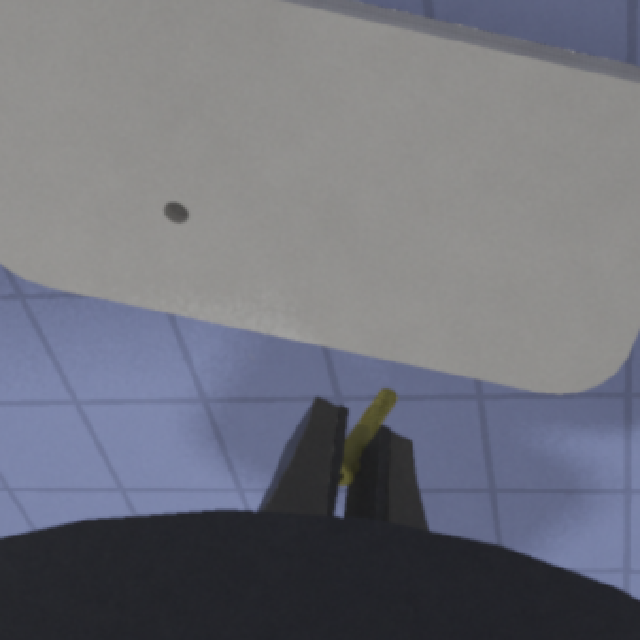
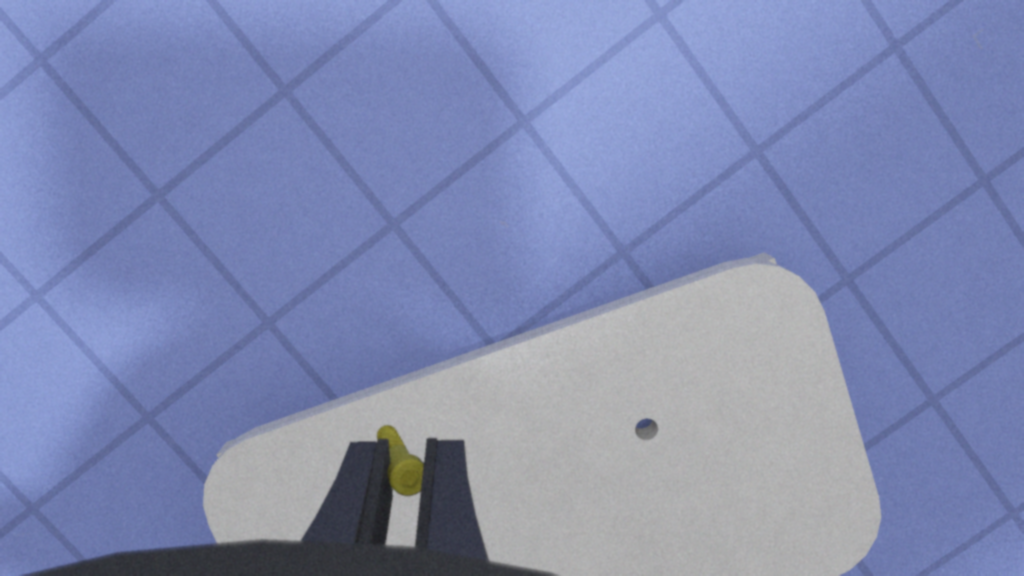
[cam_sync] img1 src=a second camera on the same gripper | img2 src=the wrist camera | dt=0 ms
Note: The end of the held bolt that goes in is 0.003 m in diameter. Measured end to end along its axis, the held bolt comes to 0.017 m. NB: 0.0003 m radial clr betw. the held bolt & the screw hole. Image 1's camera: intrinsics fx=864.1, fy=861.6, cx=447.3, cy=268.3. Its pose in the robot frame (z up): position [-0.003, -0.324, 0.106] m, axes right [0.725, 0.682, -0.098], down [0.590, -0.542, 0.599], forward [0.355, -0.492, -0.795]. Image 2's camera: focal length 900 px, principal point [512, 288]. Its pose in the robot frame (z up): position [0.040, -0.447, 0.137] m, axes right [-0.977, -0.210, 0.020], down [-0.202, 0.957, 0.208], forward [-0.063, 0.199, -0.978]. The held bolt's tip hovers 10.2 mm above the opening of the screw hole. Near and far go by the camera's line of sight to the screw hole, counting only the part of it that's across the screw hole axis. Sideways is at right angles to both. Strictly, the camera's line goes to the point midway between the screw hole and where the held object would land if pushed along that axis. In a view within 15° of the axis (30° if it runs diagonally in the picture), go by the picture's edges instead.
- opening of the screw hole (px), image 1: [176, 212]
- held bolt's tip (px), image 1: [388, 395]
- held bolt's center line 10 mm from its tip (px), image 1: [358, 439]
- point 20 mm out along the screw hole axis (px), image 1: [118, 303]
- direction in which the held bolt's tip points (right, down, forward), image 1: [0.35, -0.47, 0.81]
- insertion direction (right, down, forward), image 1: [0.10, -0.60, 0.79]
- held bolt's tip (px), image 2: [386, 434]
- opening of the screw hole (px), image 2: [646, 429]
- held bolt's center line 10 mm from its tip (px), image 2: [399, 459]
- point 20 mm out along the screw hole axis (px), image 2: [672, 485]
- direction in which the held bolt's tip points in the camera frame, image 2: [-0.30, -0.16, 0.94]
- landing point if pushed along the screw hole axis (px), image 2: [394, 409]
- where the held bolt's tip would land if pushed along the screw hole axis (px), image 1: [399, 347]
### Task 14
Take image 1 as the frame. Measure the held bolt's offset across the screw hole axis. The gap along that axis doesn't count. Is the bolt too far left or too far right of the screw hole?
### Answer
right
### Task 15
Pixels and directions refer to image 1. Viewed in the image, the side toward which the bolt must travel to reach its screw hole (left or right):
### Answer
Left
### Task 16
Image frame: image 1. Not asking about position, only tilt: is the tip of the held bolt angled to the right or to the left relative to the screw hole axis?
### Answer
right
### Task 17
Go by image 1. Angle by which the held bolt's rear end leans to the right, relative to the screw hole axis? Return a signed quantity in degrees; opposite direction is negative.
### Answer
-16.3
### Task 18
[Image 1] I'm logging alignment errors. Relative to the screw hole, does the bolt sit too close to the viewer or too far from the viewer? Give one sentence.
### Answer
It sits too far from the viewer.
